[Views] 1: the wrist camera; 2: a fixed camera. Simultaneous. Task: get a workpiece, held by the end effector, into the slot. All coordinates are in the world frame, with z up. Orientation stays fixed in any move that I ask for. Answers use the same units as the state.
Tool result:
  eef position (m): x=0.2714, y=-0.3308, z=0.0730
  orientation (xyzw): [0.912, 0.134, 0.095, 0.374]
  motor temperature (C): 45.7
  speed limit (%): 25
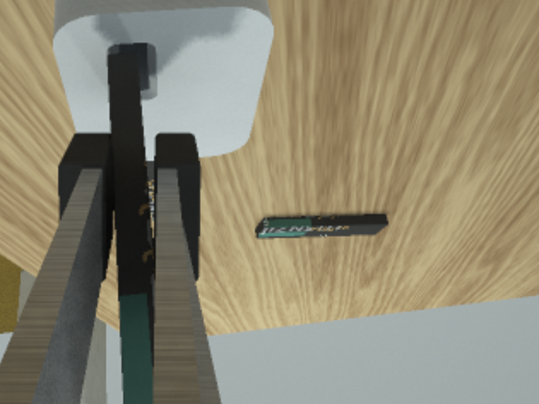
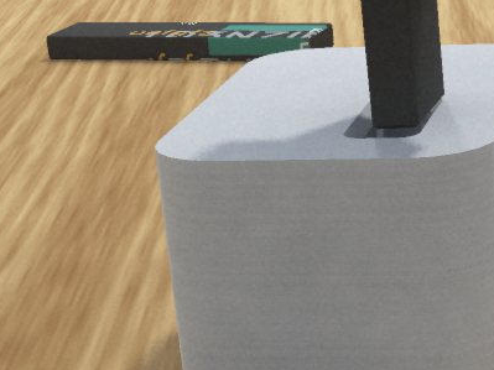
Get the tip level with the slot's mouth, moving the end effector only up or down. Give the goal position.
x=0.2714, y=-0.3308, z=0.0725
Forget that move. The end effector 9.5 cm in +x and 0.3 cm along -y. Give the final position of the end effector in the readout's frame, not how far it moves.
x=0.3664, y=-0.3338, z=0.0730
